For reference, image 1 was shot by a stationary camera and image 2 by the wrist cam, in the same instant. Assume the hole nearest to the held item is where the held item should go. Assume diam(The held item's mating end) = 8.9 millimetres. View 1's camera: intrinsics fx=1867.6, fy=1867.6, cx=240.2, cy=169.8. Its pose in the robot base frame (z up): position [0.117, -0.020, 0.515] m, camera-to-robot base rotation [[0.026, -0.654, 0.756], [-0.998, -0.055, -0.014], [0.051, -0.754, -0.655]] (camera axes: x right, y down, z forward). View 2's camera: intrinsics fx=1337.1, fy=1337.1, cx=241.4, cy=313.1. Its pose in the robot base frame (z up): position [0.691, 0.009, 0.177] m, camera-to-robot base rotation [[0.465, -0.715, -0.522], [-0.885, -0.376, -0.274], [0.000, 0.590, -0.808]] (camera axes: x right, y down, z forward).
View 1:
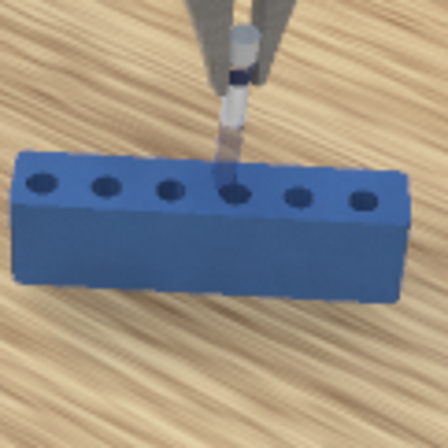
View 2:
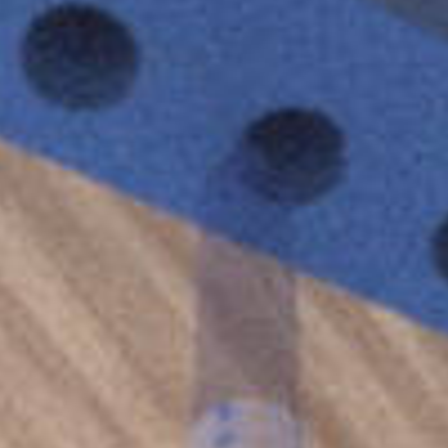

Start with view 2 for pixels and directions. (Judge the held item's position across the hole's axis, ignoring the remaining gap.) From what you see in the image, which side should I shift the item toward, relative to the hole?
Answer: The right

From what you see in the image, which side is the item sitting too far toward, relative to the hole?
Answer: The left

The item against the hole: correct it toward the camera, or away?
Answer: away

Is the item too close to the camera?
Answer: Yes.

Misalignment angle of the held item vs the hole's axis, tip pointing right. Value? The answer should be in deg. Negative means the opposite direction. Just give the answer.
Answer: 0.0

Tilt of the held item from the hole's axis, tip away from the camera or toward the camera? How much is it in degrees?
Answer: Toward, 6.3°

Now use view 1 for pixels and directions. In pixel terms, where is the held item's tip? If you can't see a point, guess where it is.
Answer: (221, 194)

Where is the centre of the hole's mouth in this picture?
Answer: (235, 194)

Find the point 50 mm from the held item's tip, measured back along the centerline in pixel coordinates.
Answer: (235, 97)

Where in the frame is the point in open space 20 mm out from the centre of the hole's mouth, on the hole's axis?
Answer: (237, 152)

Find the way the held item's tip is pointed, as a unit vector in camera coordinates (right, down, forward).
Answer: [-0.10, 0.68, 0.72]

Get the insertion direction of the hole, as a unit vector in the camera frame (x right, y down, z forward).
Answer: [-0.05, 0.75, 0.65]

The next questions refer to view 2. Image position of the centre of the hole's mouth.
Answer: (291, 157)

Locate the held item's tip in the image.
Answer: (244, 150)

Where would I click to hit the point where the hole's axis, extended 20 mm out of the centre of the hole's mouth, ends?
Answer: (298, 266)

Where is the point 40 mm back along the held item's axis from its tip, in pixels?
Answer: (248, 442)

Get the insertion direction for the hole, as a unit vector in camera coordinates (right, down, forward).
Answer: [0.00, -0.59, 0.81]

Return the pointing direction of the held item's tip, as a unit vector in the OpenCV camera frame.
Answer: [0.00, -0.68, 0.74]

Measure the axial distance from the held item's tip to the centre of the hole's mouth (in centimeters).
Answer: 0.1 cm

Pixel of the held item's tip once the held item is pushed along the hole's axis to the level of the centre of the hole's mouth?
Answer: (244, 147)

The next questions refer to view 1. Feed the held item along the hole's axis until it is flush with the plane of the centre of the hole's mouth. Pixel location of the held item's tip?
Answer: (221, 195)
